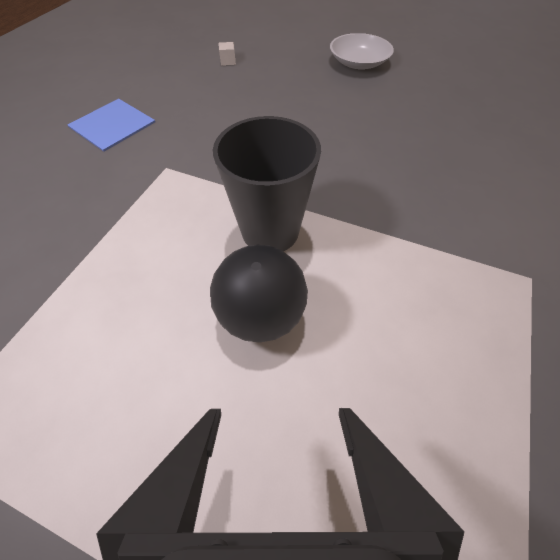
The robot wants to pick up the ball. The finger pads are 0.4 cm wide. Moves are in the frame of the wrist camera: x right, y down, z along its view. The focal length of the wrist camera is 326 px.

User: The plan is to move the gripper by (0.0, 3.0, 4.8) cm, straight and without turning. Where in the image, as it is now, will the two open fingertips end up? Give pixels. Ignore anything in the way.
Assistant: (235, 427) and (325, 427)

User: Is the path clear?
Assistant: Yes.

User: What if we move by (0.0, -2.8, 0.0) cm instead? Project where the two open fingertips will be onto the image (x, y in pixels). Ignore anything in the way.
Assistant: (221, 353) and (338, 353)
